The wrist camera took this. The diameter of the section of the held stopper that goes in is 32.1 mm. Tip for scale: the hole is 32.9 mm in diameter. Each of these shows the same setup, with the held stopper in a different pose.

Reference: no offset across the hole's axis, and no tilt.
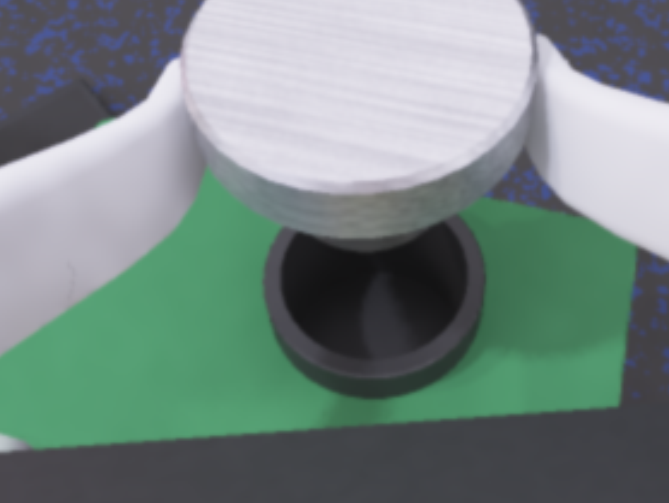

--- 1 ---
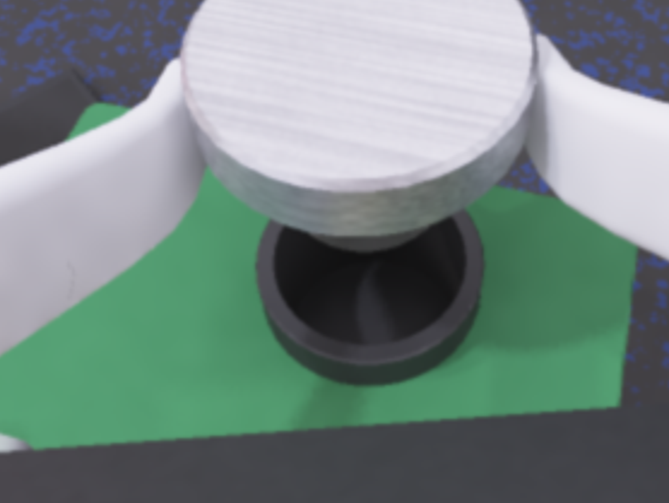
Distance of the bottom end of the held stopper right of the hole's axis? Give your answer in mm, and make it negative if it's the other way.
0
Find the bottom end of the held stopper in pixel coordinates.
(366, 181)
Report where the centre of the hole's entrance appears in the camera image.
(369, 256)

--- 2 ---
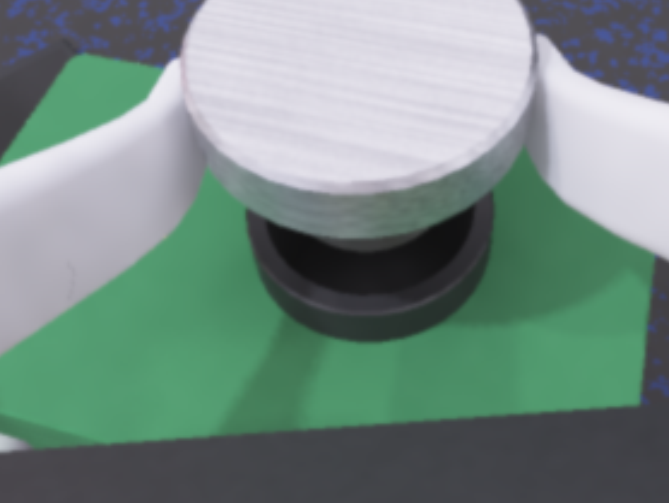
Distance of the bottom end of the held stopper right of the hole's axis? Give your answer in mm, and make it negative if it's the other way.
0
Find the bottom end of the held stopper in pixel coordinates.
(367, 181)
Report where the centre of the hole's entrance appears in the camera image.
(369, 202)

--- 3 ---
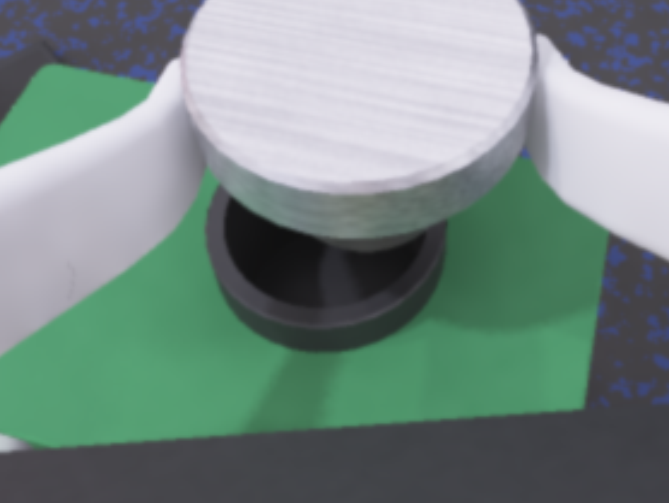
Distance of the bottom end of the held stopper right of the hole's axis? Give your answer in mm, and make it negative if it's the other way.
7
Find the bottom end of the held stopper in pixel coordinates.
(367, 181)
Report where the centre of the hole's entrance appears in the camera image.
(325, 216)

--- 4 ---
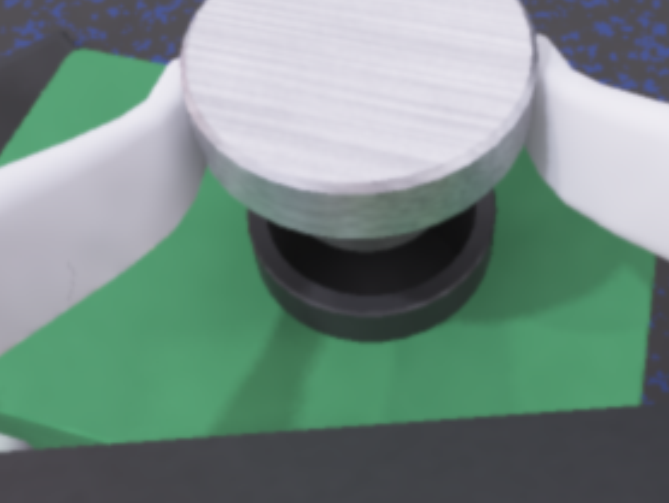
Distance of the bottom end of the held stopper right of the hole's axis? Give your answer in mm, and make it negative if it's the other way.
0
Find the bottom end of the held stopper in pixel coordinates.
(367, 181)
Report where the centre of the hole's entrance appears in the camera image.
(371, 201)

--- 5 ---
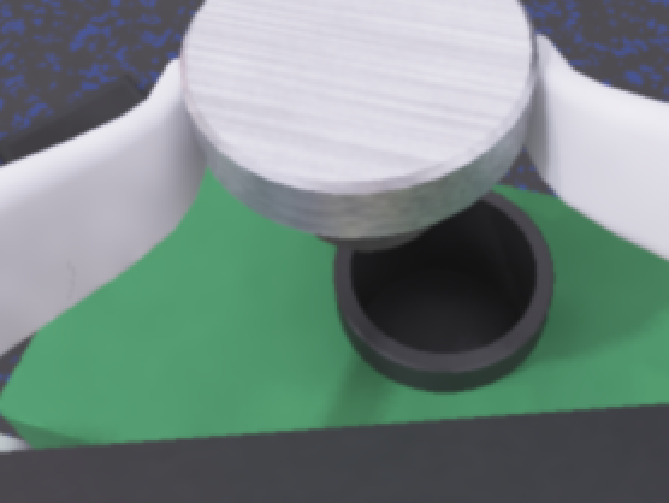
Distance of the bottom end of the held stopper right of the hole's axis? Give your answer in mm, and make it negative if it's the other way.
-12
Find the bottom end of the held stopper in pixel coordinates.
(368, 181)
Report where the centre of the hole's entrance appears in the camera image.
(443, 267)

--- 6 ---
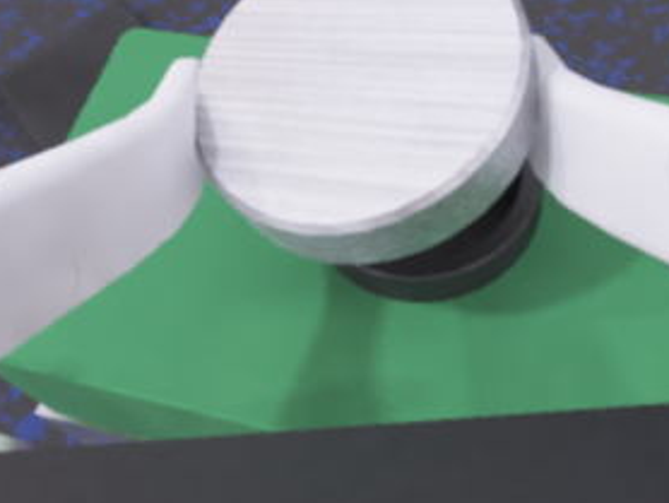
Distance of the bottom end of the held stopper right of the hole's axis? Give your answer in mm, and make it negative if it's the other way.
-1
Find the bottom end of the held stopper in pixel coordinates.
(413, 172)
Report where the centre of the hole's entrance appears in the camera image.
(419, 166)

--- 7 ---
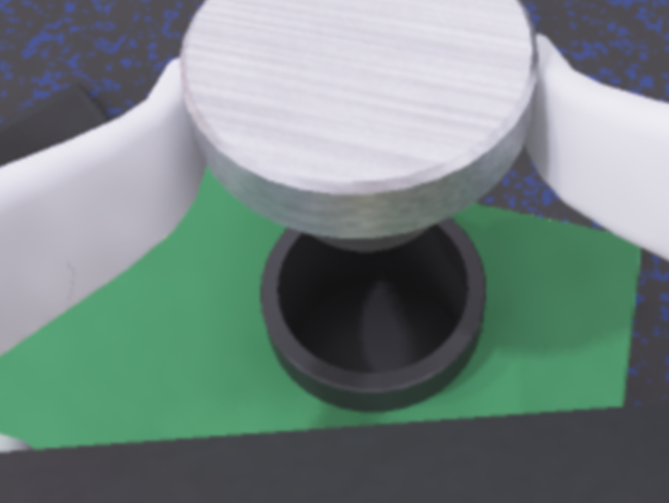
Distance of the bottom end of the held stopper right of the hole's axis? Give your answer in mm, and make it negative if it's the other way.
0
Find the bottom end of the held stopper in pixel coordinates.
(367, 181)
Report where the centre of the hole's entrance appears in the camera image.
(372, 282)
